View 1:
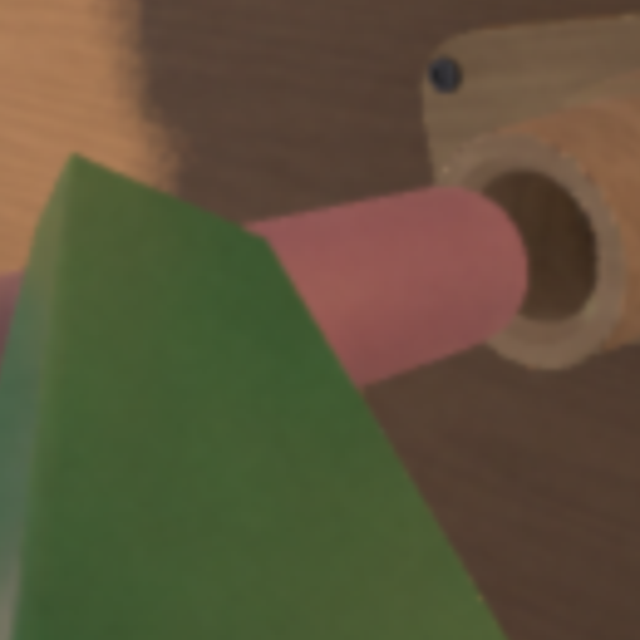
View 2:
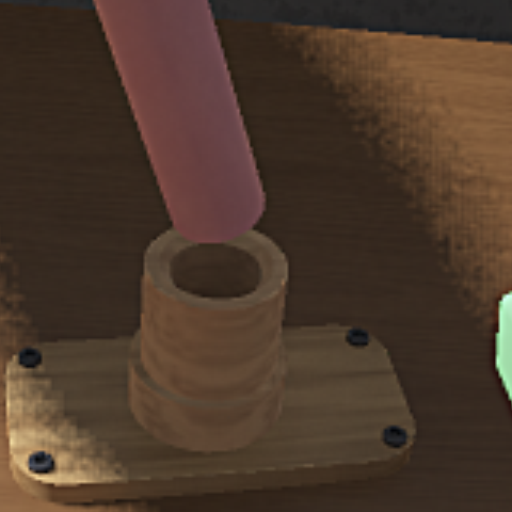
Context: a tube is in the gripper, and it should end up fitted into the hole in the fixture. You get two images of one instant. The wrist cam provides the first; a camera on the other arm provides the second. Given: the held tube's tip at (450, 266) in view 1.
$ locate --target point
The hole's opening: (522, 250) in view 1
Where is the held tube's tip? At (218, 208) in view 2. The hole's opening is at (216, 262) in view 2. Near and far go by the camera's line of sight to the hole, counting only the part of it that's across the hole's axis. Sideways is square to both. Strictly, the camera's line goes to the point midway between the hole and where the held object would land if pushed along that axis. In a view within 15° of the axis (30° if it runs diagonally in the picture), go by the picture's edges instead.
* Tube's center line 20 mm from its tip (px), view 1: (376, 287)
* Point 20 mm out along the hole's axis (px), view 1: (409, 291)
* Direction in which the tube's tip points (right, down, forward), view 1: [0.54, 0.05, 0.84]
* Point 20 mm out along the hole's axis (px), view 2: (223, 175)
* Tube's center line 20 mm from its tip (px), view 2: (192, 128)
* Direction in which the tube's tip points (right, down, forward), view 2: [0.22, 0.70, 0.68]
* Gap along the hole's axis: 13.6 mm
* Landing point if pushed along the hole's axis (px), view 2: (213, 267)
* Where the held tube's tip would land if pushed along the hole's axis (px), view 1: (526, 239)
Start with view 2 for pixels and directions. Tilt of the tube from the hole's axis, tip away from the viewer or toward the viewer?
Away
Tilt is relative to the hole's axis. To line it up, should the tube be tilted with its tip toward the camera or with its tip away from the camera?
Tilt it 11° with its tip toward the camera.
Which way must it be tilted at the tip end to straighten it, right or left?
left
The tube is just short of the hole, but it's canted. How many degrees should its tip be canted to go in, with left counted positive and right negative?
+16°
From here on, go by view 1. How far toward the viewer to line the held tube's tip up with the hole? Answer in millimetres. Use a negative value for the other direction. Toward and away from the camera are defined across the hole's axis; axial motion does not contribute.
-1.1
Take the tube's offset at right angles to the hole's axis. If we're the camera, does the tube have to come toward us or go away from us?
away from us
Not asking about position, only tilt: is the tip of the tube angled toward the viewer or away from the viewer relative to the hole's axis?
Away
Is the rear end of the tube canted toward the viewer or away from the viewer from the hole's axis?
Toward
